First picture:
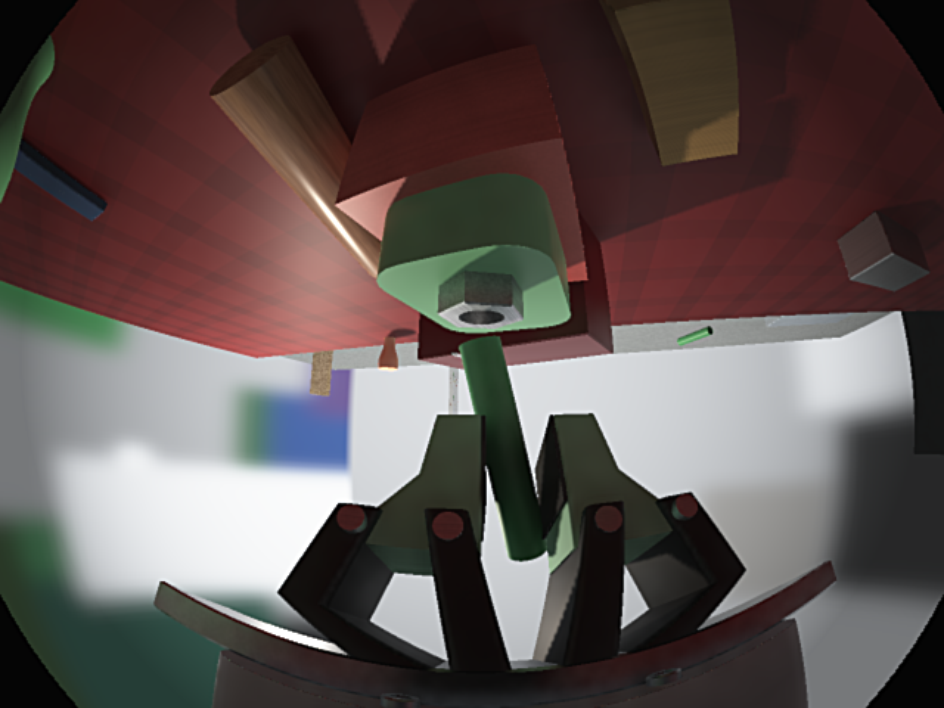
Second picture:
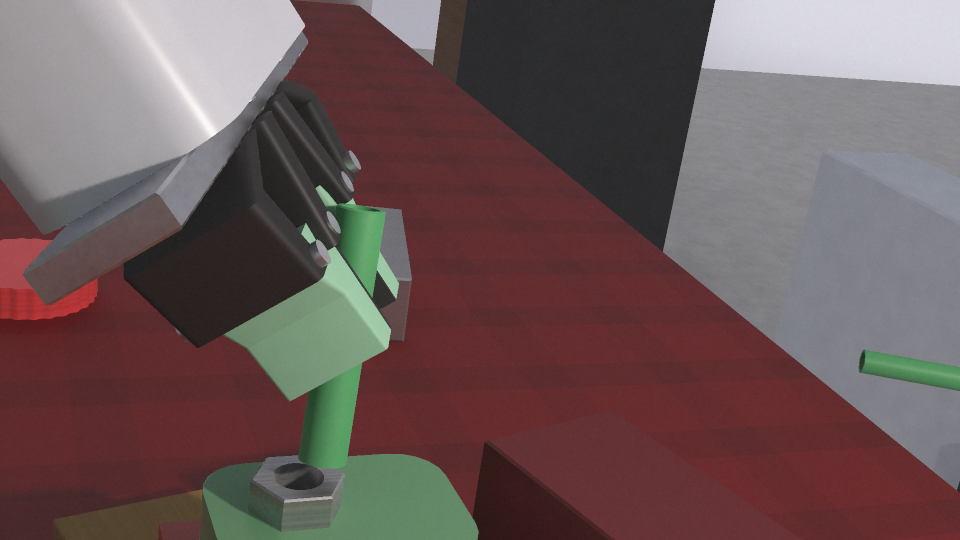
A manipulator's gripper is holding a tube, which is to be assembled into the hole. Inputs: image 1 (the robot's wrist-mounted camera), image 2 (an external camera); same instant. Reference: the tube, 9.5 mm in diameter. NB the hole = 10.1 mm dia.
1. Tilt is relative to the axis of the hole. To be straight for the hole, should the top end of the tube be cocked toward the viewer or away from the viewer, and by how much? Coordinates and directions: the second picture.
Toward the viewer, 13°
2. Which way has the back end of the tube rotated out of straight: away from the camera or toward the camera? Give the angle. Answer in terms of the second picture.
Away from the camera, 13°
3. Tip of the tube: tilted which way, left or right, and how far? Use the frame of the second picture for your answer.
3° to the left
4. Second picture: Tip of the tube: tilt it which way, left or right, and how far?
3° to the right
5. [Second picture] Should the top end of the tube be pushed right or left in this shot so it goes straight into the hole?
Left.
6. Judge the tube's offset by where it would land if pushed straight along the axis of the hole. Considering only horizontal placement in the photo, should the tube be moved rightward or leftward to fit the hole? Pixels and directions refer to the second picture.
It should be moved leftward.
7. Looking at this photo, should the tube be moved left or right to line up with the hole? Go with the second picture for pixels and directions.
It should be moved left.
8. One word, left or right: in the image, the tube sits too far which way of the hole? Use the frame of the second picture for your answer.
right
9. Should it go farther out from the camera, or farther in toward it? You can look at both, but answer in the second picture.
Farther out from the camera, 0.7 mm.
